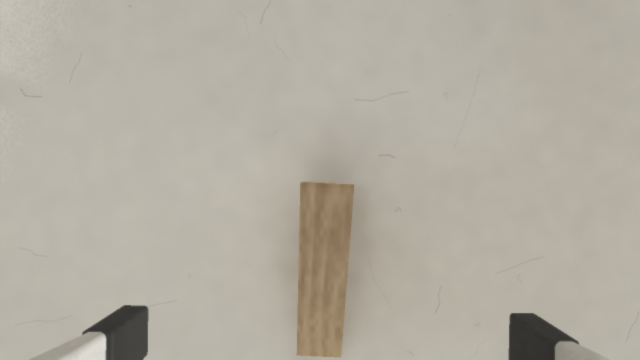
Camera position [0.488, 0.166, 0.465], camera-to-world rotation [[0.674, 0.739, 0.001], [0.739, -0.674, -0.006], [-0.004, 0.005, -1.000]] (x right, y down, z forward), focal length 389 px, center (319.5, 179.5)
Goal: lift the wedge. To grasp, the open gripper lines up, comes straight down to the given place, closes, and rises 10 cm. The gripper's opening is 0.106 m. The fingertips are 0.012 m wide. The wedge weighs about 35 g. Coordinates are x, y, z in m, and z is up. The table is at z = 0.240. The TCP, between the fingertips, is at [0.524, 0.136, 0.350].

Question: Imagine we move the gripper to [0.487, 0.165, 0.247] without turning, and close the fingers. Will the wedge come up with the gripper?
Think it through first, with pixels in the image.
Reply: Open fingertips: [223, 175] and [413, 179]
Their height above the table: 0.007 m
Way in: clear.
The fingers overlap it by 0.034 m from their tips.
Width at the pads: 0.024 m
Once gripped, the pads press on it head-on.
Weight: about 35 g
Center of mass: [323, 247], 0.035 m horizontally from the middle of where it's gripped
The pads can hold that.
Answer: Yes

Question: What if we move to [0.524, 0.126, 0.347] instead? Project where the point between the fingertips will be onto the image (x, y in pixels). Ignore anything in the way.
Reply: [301, 353]

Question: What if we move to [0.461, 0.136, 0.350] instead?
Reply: [183, 176]

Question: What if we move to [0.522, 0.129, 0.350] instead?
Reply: [307, 347]
